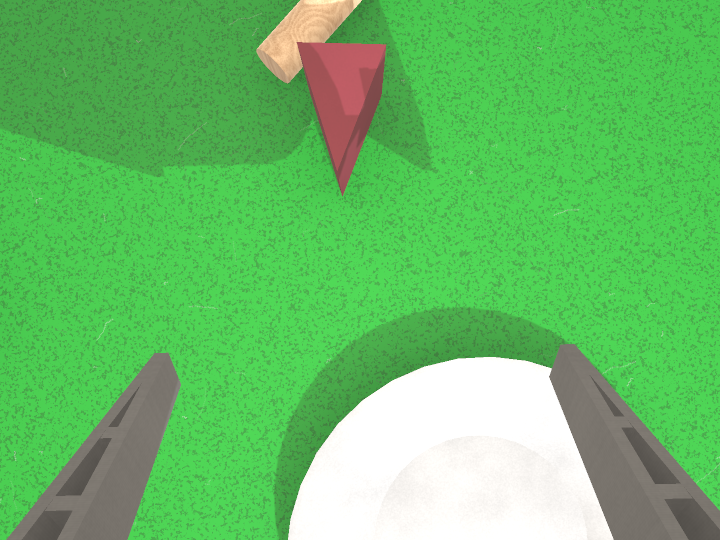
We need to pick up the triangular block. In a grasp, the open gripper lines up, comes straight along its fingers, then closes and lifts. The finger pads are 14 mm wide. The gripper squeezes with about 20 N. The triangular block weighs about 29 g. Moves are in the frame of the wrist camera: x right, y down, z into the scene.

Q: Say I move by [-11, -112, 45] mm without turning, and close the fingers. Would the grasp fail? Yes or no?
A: No

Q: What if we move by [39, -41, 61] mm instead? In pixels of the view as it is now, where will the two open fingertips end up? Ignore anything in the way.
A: [328, 240] and [584, 235]

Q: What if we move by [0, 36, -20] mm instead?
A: [139, 537] and [591, 528]

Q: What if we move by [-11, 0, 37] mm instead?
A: [187, 346] and [480, 340]
